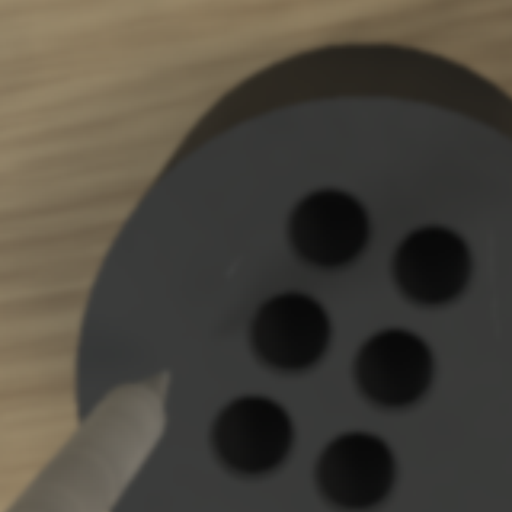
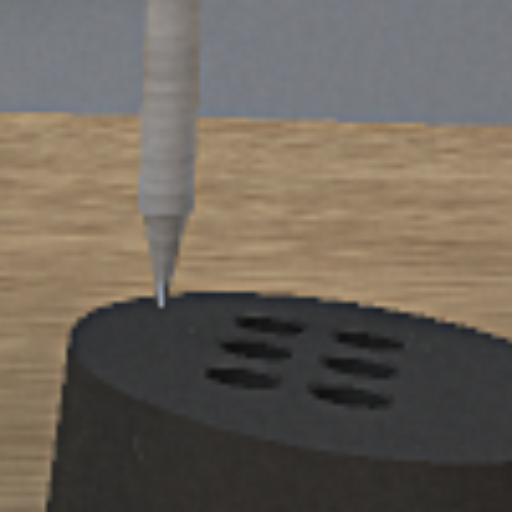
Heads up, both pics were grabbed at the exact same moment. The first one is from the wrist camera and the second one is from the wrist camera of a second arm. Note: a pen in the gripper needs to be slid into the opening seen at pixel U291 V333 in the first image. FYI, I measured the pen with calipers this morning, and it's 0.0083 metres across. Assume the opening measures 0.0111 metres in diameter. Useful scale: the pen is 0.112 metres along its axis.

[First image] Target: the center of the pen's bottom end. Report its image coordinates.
[166, 374]
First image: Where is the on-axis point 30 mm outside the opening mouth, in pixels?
[270, 441]
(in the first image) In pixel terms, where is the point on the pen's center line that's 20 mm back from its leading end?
[118, 434]
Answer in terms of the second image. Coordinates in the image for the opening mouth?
[256, 347]
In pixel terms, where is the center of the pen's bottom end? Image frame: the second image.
[161, 307]
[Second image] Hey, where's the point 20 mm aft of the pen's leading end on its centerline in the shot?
[166, 180]
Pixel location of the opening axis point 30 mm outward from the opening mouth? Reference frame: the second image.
[290, 161]
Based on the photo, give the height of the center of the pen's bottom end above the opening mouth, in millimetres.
6
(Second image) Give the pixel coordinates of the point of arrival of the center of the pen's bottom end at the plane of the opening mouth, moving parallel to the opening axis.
[155, 345]
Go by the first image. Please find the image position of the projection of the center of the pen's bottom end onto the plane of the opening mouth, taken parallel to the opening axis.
[174, 354]
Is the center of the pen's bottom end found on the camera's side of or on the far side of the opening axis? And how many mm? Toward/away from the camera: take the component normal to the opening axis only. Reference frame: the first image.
7 mm to the far side
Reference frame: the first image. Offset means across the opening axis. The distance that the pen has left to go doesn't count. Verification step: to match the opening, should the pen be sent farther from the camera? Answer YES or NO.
NO
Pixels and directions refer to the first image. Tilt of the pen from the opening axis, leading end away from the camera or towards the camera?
Away
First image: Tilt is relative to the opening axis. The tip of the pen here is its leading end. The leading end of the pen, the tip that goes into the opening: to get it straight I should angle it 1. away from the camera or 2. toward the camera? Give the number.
2
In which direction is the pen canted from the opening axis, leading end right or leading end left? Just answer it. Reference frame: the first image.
Right
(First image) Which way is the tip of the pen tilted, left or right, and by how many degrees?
Right, 6.5 degrees
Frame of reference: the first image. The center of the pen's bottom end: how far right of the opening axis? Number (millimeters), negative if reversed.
-15
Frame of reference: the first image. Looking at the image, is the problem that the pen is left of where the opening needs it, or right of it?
It's left of it.
